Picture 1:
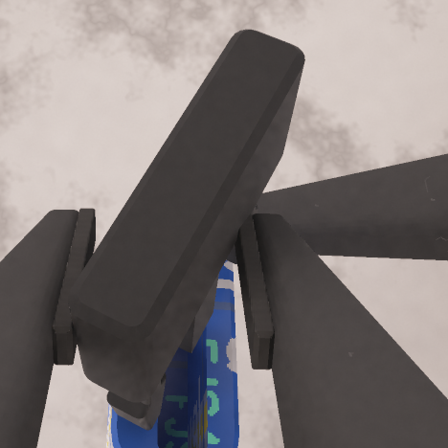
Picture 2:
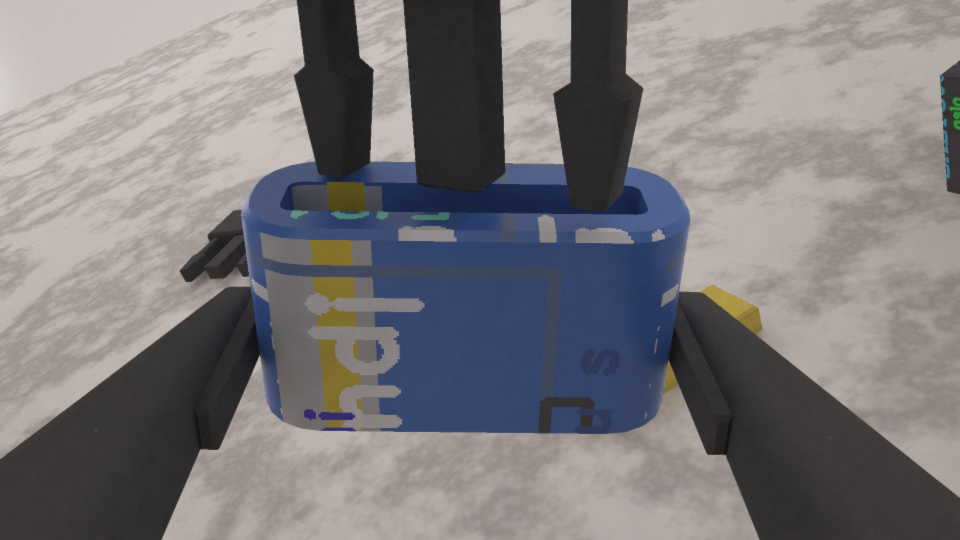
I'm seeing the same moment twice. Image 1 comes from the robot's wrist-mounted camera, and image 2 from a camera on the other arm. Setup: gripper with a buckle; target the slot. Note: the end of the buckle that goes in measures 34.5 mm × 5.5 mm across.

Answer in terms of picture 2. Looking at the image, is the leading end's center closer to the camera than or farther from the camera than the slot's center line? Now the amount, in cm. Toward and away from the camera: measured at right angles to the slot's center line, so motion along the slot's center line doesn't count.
0.01 cm closer
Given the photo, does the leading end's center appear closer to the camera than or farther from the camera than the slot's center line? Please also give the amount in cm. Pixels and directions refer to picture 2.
0.01 cm closer
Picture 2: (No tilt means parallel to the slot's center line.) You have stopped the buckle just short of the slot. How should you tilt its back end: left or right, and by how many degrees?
Right, 3°
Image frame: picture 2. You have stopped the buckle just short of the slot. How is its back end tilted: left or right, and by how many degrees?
Left, 3°
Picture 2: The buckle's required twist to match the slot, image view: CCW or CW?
CCW
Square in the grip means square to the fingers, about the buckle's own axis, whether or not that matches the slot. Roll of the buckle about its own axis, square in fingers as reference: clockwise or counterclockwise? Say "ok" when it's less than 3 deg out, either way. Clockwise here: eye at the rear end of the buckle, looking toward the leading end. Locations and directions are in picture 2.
clockwise
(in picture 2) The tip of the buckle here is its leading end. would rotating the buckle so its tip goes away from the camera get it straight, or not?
yes
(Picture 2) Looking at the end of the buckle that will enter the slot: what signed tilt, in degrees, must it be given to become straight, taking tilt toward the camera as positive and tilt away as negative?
-5°
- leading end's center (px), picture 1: (184, 325)
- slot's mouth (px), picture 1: (182, 328)
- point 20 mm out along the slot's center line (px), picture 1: (201, 258)
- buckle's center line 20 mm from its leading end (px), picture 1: (189, 261)
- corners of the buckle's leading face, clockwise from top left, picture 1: (215, 232), (248, 247), (150, 432), (113, 412)
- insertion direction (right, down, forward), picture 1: [-0.09, 0.56, 0.82]
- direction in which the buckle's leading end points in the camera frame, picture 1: [0.00, 0.52, 0.86]
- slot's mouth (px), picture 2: (464, 197)
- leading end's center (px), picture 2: (461, 182)
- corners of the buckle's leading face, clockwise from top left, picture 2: (315, 174), (345, 158), (624, 191), (604, 212)
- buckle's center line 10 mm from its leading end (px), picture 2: (456, 80)
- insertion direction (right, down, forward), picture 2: [-0.01, 0.87, 0.50]
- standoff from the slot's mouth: 0.17 cm
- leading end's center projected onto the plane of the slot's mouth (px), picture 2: (461, 197)
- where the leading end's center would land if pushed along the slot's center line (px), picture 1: (183, 330)
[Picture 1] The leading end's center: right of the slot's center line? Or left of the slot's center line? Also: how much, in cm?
0.01 cm right
